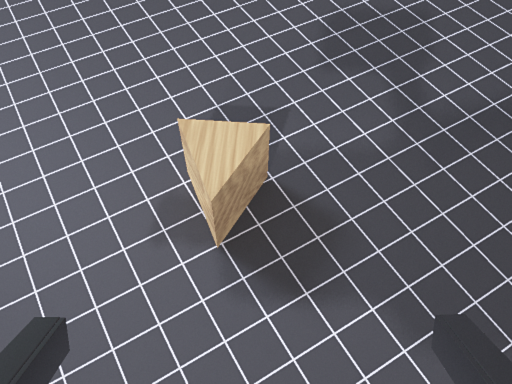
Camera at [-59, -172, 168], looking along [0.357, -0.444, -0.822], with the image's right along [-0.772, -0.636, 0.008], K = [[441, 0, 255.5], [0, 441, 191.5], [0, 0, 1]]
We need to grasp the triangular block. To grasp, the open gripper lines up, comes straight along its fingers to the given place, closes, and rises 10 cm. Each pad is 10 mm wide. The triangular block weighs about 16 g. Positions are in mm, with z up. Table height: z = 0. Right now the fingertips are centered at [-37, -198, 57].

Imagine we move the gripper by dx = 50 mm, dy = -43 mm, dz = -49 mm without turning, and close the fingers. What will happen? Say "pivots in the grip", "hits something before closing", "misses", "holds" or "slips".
holds

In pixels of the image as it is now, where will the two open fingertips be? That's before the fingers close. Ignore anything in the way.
[119, 214] and [333, 214]

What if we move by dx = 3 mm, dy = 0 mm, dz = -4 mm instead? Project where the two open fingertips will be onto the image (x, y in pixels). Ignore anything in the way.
[66, 331] and [417, 328]

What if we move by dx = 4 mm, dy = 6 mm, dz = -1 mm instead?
[38, 341] and [404, 339]

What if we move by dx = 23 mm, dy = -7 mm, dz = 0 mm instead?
[35, 261] and [367, 259]

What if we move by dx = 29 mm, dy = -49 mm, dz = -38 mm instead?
[159, 218] and [390, 217]

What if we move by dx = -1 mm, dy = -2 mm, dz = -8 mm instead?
[87, 341] and [429, 339]

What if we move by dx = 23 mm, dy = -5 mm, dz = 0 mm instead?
[29, 265] and [361, 264]
